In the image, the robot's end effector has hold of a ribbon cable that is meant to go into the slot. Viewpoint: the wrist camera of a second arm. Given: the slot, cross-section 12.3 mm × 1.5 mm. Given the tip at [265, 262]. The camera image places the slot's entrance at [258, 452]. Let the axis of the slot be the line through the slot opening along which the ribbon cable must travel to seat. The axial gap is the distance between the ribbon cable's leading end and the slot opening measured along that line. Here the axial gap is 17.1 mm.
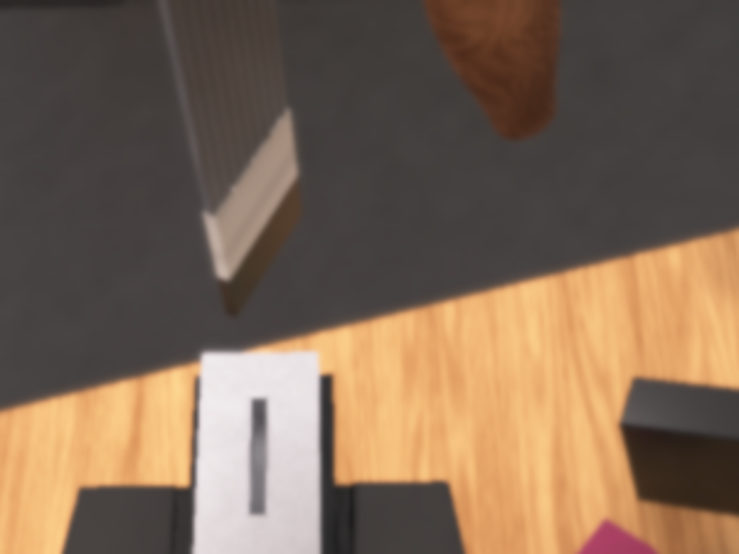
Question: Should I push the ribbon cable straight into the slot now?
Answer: No. Swing the ribbon cable's rear end 3° right and 5° closer to the camera, pivoting on its tip. Twist it 25° counterclockwise, as seen from its rear end. Move the ribbon cable 2.4 mm left and 6.8 mm closer to the camera. Then guide it straight in.
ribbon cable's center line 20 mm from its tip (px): [226, 28]
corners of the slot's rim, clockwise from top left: [251, 395], [267, 395], [265, 512], [248, 512]
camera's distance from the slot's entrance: 9.9 cm
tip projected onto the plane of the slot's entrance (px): [277, 386]
